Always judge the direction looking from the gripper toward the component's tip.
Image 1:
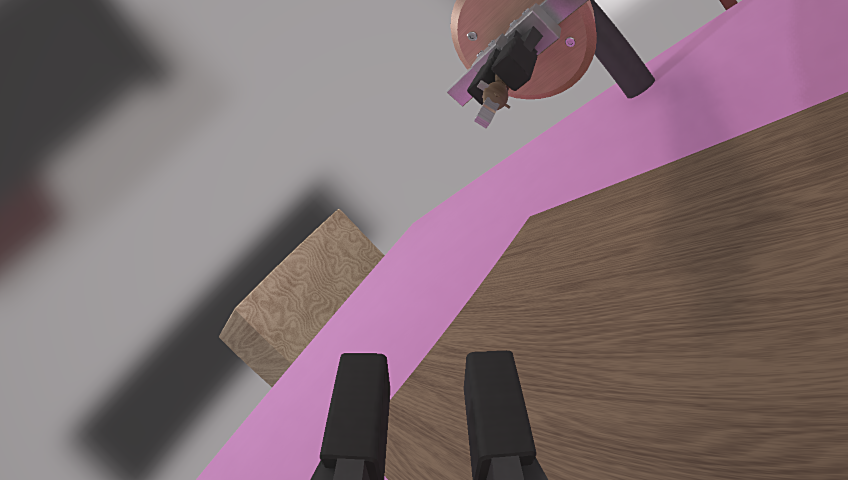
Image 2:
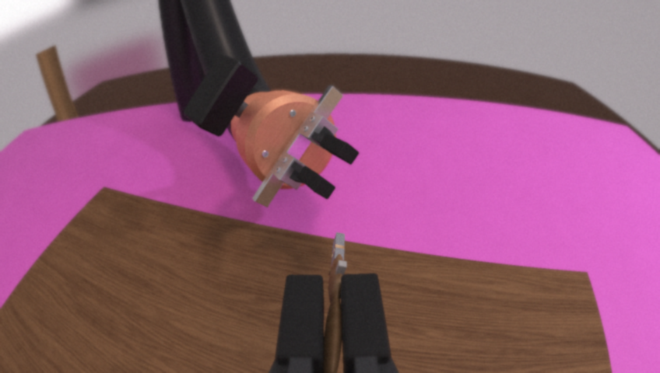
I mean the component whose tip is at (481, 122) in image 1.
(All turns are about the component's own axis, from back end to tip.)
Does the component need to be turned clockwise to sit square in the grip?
no
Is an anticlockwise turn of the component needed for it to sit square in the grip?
yes
